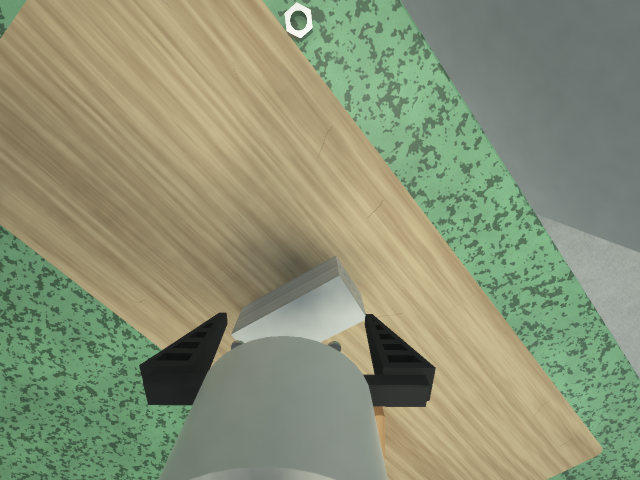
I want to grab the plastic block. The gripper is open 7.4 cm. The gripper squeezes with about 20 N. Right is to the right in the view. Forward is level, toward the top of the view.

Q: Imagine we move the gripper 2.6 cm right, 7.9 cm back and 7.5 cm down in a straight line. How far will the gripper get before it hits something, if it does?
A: About 7.8 cm
